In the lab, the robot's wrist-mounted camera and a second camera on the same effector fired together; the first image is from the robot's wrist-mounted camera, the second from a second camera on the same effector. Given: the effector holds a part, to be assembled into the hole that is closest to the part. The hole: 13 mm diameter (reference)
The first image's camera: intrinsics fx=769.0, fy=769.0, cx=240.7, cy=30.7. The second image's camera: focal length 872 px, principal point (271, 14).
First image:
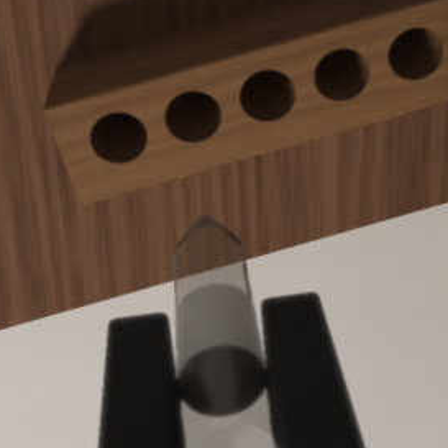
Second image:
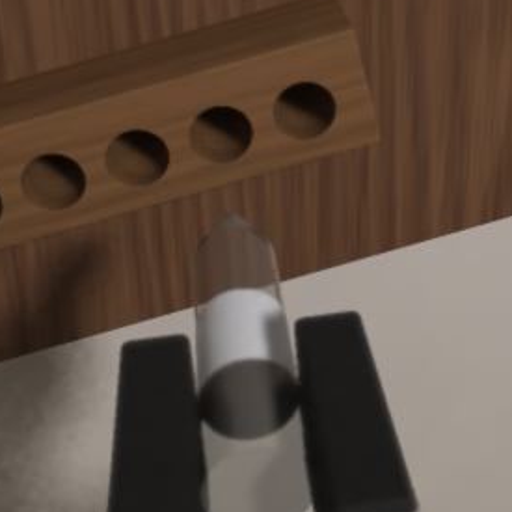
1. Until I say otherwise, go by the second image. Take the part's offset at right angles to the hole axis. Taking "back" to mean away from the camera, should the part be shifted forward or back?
back

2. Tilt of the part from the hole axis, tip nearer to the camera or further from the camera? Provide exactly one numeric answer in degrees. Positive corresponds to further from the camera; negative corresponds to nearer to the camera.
0.0
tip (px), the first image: (205, 221)
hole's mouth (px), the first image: (193, 117)
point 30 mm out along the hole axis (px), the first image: (200, 185)
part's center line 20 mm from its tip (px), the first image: (212, 291)
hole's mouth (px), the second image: (221, 134)
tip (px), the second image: (229, 220)
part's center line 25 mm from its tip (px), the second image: (240, 323)
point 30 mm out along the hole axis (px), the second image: (230, 216)
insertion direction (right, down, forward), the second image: [-0.10, -0.33, 0.94]
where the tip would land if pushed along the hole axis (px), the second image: (218, 119)
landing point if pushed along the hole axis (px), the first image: (195, 130)

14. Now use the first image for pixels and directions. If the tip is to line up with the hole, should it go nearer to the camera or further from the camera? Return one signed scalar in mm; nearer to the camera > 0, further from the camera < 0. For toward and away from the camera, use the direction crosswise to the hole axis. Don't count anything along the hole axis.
+3.5

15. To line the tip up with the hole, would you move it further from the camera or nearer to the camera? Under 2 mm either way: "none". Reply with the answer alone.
nearer
